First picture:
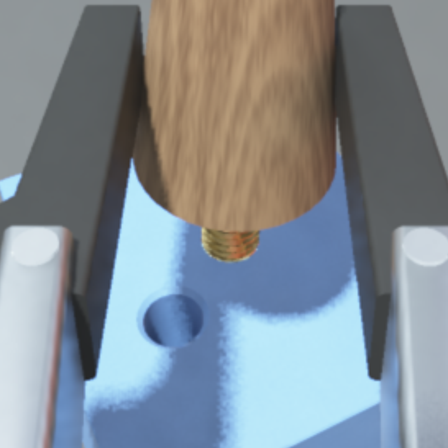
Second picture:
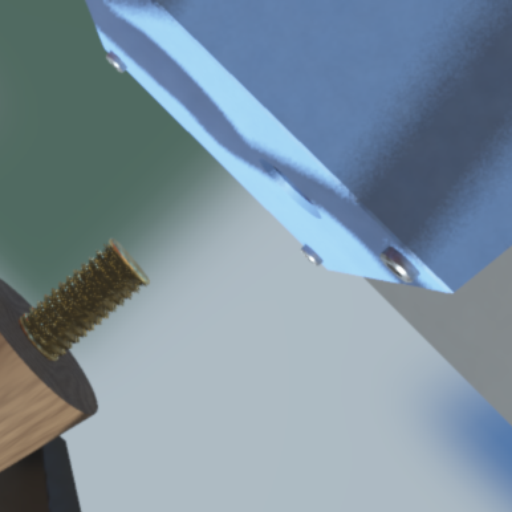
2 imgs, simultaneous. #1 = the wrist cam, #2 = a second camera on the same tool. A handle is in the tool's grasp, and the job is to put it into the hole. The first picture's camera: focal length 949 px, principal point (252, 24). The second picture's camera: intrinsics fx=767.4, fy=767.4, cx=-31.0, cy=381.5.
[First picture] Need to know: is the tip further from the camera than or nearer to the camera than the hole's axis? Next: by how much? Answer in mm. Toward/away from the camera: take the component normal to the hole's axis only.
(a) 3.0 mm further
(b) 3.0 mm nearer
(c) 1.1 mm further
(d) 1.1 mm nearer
b
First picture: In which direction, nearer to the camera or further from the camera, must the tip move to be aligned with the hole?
Further
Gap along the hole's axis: 24.5 mm
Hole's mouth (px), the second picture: (289, 188)
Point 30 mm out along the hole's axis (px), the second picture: (148, 320)
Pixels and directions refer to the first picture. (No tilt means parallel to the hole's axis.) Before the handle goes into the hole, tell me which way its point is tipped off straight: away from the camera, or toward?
Toward
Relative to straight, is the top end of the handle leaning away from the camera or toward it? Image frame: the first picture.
It leans 2 degrees away from the camera.
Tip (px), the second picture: (131, 259)
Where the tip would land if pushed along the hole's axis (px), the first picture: (233, 325)
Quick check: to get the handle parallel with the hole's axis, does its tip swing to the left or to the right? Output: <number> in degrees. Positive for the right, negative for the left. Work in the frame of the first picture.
4
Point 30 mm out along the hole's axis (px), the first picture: (162, 211)
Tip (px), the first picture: (230, 241)
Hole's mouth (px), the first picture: (172, 316)
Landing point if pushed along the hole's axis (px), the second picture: (251, 142)
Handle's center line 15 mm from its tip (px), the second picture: (60, 319)
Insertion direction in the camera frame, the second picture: [0.67, -0.67, -0.31]
